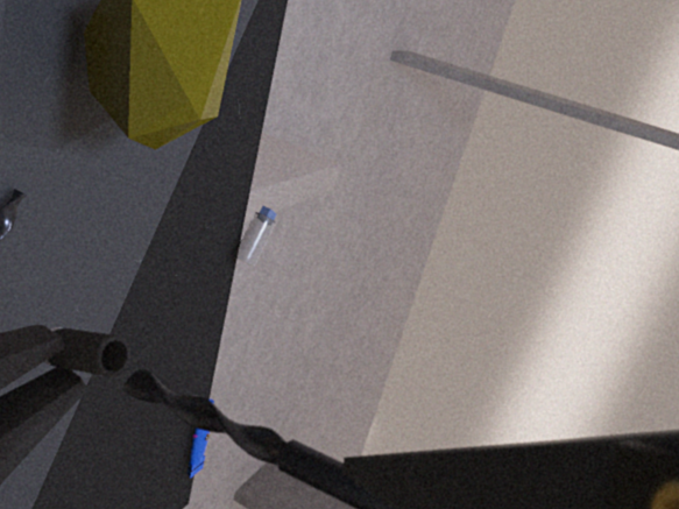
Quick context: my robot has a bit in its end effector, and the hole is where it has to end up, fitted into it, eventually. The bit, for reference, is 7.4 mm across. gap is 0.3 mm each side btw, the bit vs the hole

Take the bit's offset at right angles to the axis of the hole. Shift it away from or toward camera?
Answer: Toward
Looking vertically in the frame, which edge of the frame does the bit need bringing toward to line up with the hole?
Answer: The top edge
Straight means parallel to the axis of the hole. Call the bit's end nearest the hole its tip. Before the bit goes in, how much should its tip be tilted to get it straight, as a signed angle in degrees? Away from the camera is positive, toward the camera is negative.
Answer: +12°
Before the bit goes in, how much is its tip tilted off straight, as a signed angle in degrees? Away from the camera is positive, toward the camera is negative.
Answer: -12°
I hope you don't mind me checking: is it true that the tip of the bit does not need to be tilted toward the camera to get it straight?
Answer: Yes
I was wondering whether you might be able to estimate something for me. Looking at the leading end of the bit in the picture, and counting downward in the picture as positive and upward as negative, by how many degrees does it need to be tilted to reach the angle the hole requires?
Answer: +12°
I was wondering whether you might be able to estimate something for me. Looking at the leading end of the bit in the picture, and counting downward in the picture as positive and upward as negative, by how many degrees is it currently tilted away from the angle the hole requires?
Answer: -12°
